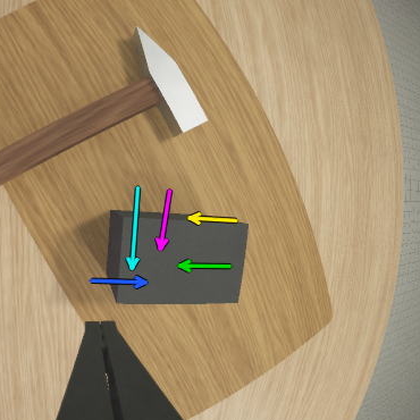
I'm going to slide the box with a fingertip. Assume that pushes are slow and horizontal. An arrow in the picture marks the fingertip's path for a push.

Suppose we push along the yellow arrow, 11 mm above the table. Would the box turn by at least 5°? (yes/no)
yes
